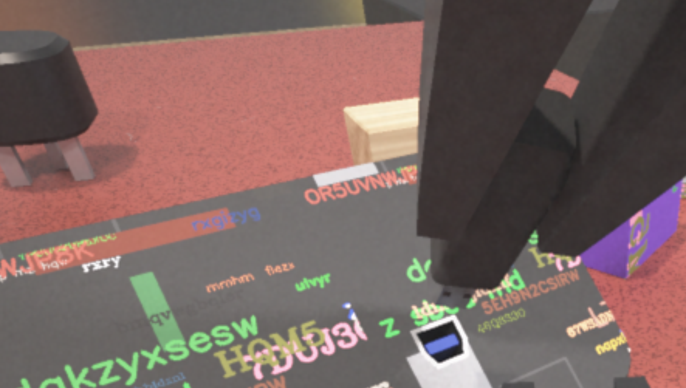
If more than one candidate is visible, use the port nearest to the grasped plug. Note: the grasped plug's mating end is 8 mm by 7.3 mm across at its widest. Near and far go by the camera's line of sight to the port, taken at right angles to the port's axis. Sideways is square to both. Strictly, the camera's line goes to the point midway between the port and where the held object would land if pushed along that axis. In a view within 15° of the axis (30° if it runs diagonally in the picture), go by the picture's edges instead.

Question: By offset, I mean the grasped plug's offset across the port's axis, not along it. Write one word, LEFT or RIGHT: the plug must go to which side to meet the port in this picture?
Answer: RIGHT

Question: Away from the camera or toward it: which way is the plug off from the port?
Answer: away

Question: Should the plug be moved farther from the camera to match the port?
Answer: No

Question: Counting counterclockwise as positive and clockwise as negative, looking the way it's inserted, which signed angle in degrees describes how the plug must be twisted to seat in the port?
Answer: 26.4°
